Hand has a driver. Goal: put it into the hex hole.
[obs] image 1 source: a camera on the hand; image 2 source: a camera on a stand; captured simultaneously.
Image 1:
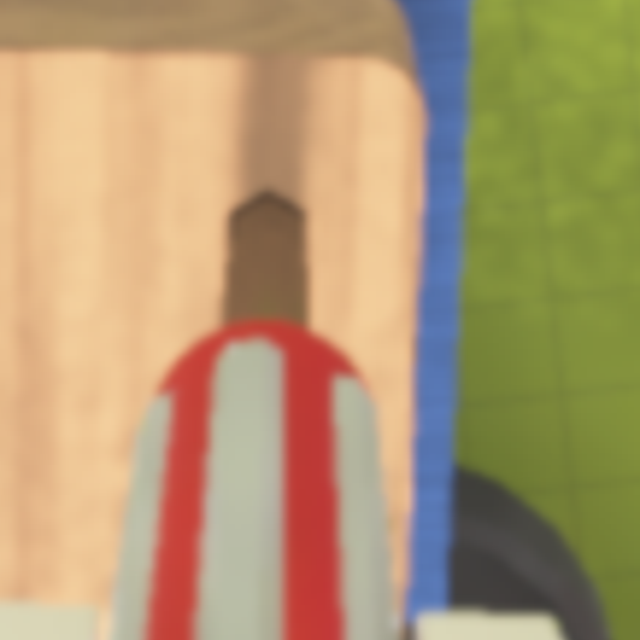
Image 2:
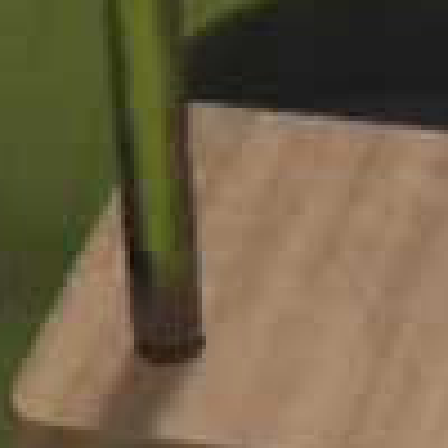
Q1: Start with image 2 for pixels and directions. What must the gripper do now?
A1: It's lined up and straight, so guide it straight in.
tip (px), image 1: (267, 237)
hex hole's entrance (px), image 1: (267, 233)
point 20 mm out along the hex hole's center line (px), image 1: (266, 305)
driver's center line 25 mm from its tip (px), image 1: (265, 330)
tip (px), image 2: (167, 333)
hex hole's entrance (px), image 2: (168, 344)
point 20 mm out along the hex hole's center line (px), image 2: (151, 137)
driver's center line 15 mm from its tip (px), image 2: (155, 179)
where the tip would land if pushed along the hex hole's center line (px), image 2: (168, 343)
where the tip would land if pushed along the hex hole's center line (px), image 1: (267, 233)
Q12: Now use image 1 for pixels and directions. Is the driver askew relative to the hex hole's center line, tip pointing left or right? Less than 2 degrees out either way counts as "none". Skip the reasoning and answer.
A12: none
